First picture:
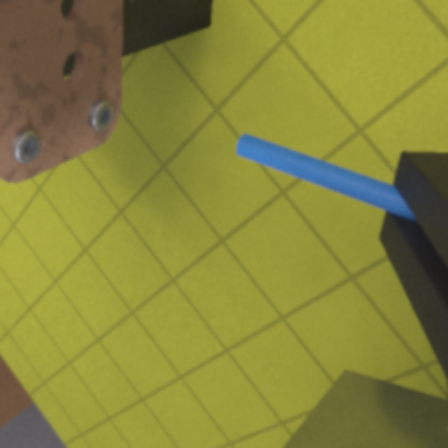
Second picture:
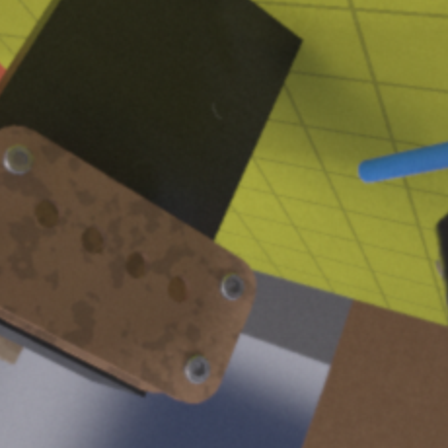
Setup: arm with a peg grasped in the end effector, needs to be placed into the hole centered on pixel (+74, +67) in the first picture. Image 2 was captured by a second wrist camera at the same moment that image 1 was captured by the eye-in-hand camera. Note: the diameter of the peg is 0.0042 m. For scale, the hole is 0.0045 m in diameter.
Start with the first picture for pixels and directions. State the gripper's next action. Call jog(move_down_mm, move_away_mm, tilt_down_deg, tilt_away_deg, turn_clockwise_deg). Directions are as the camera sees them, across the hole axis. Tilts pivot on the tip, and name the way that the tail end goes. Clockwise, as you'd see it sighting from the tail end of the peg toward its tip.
jog(-3.0, -40.5, -1, 0, 0)
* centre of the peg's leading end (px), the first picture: (242, 144)
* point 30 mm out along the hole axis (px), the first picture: (258, 127)
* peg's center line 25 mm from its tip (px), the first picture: (370, 191)
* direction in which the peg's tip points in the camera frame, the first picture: [-0.77, -0.36, 0.52]
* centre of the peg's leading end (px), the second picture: (366, 171)
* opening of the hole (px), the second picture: (179, 288)
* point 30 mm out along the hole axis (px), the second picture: (278, 287)
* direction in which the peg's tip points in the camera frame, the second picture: [-0.49, 0.18, 0.85]
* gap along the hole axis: 8.7 mm
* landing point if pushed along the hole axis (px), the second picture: (337, 177)
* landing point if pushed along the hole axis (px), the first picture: (203, 131)
